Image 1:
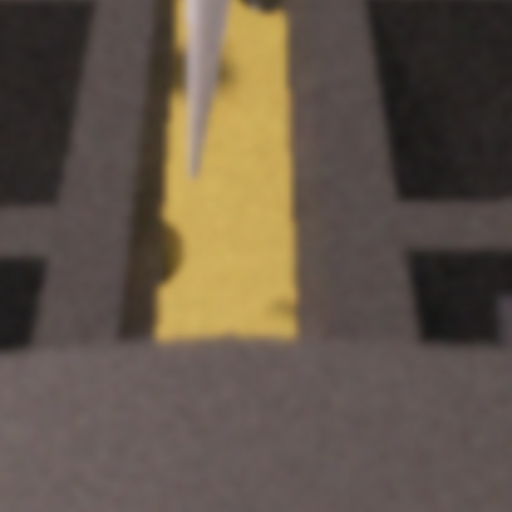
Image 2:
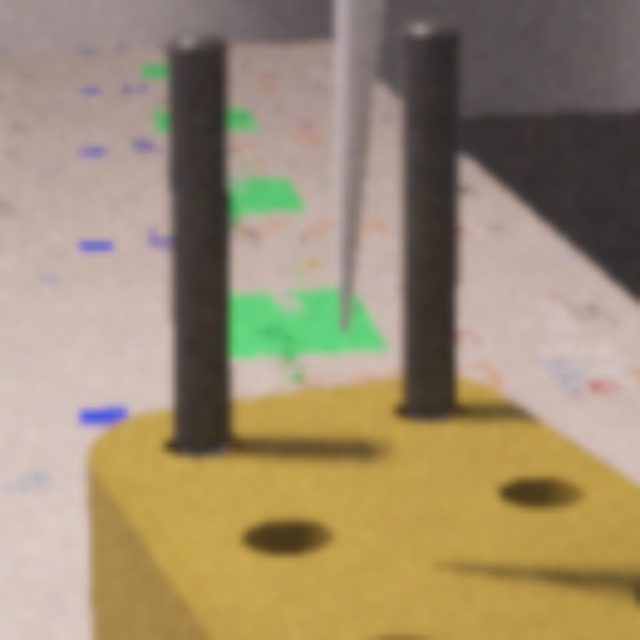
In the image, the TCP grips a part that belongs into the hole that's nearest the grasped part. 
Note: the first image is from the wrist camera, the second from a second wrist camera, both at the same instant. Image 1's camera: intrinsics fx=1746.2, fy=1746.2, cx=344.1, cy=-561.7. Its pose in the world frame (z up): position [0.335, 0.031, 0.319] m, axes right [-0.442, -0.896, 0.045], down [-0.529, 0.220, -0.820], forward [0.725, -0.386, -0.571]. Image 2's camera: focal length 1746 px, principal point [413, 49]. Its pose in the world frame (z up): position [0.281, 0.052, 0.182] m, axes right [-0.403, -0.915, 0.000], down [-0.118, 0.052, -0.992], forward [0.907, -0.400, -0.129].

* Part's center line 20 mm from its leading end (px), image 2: [353, 143]

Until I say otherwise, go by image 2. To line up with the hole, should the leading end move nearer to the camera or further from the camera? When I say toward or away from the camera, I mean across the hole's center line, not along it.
Further

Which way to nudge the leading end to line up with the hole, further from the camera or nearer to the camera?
Further
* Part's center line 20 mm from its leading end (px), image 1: [203, 70]
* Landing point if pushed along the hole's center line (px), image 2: [345, 554]

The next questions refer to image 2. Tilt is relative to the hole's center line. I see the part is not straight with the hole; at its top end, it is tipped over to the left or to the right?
It is tipped to the right.

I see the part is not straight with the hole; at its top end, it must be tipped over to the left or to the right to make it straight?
It must be tipped to the left.
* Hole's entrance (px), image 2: [287, 537]
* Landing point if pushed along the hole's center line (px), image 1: [195, 287]
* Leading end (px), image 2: [344, 331]
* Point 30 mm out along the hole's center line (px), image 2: [284, 269]
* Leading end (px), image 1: [194, 174]

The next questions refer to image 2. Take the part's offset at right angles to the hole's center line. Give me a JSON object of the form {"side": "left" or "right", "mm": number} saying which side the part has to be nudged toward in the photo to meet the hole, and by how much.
{"side": "left", "mm": 6.2}
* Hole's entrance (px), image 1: [145, 253]
